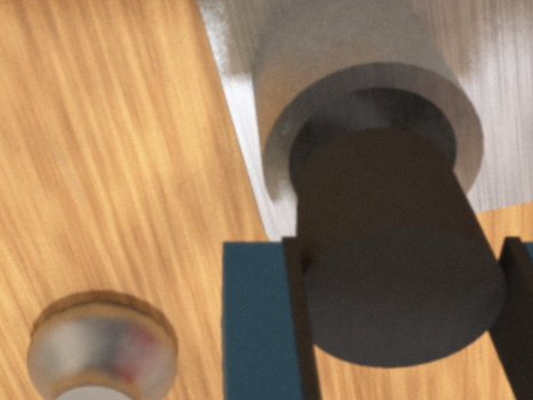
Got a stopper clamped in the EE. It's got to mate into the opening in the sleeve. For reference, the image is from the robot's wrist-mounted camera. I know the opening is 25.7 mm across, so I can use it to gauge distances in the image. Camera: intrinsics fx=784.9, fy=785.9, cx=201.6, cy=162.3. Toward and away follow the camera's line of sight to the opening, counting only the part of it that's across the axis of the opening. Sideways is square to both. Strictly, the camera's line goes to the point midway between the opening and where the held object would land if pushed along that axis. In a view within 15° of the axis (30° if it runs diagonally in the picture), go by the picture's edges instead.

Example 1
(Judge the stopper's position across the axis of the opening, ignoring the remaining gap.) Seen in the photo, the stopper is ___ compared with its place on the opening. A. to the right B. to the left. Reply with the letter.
B
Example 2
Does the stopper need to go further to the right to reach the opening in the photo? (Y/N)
Y
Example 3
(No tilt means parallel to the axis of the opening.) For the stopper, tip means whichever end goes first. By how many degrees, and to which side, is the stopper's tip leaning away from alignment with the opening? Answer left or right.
3.6 degrees, right
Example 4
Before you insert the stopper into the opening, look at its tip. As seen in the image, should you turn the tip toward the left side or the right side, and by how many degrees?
The left side, 3.6 degrees
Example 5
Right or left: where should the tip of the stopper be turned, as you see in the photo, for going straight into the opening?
left
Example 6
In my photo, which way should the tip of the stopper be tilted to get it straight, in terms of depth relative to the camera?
Away from the camera
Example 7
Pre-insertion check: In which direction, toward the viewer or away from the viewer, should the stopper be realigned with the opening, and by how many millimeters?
Toward the viewer, 3 mm
